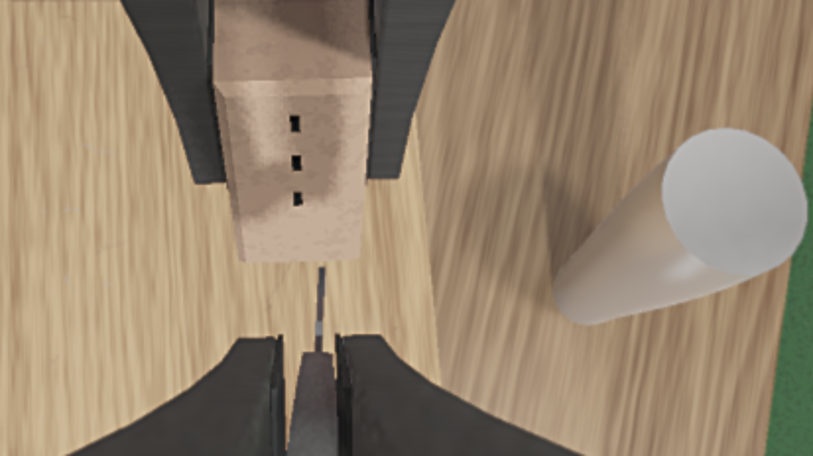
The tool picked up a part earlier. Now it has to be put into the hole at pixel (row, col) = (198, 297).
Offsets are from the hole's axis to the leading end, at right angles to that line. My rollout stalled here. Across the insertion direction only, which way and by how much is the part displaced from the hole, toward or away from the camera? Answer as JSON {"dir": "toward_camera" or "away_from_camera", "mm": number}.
{"dir": "toward_camera", "mm": 18.5}

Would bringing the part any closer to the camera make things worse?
Yes

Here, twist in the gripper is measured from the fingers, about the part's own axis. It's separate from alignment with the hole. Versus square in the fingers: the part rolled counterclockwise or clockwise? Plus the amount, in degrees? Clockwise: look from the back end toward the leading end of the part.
Hard to tell from this view: probably between 28 degrees clockwise and 5 degrees counterclockwise. A closer look or another angle would help.

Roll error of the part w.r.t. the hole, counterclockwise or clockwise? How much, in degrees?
Can't tell exactly from this view: somewhere between 14 degrees clockwise and 19 degrees counterclockwise. A closer look or another angle would help.

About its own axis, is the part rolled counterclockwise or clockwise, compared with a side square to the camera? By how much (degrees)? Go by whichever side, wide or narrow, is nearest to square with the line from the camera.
Can't tell exactly from this view: somewhere between 6 degrees clockwise and 27 degrees counterclockwise. I'd look again from closer, or from another side.

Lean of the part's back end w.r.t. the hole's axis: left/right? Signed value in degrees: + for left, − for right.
4

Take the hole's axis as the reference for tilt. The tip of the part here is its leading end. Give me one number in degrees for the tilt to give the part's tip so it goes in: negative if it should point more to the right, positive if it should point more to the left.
+4°

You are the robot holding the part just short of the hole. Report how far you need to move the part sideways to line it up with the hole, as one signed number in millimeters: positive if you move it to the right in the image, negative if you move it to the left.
-3.3 mm
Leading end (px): [322, 272]
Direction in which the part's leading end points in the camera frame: [0.06, -0.90, 0.42]
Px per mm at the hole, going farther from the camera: 3.5
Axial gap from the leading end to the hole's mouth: 23.7 mm
